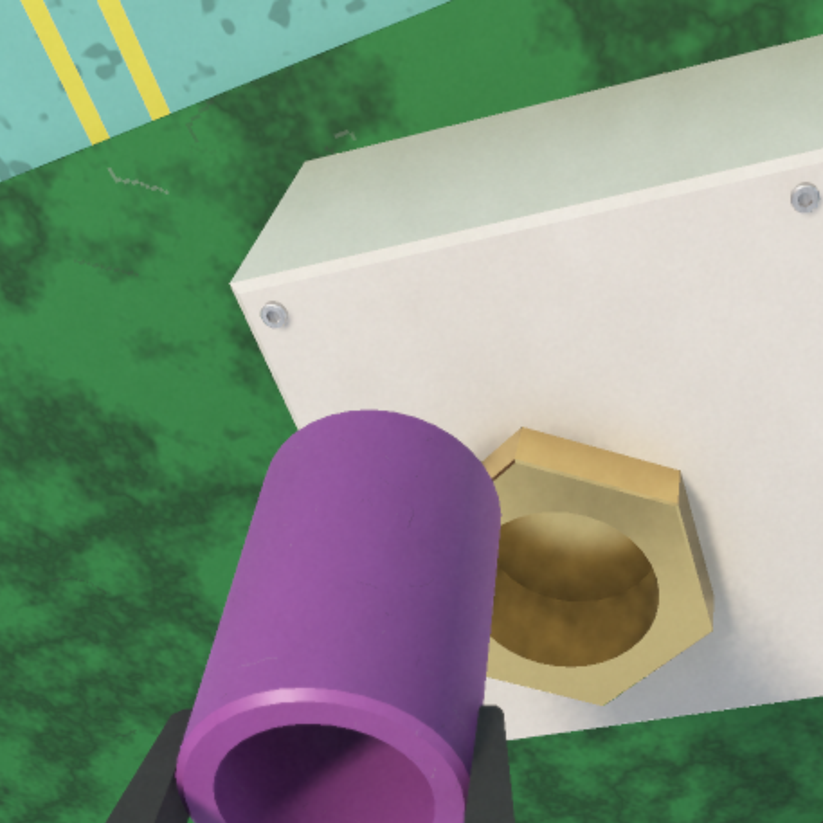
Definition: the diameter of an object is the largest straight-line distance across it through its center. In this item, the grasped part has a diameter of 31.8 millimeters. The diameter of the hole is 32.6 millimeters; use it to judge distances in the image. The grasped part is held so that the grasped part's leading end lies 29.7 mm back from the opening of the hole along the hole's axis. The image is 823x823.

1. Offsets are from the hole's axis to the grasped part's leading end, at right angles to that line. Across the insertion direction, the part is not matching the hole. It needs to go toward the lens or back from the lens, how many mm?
Back from the lens, 29.4 mm.
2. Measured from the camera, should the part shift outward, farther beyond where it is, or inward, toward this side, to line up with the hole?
Outward
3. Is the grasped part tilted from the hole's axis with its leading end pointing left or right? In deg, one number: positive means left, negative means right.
5
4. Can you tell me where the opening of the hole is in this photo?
x=561, y=593
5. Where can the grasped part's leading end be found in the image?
x=383, y=512
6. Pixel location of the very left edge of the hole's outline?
x=466, y=569
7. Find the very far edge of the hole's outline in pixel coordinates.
x=540, y=663
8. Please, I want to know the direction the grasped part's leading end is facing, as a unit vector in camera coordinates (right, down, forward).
[-0.01, -0.69, 0.72]
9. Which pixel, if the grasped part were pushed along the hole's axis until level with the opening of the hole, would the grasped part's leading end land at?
x=422, y=399
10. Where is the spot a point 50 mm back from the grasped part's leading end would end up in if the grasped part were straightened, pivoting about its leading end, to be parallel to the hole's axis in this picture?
x=292, y=775
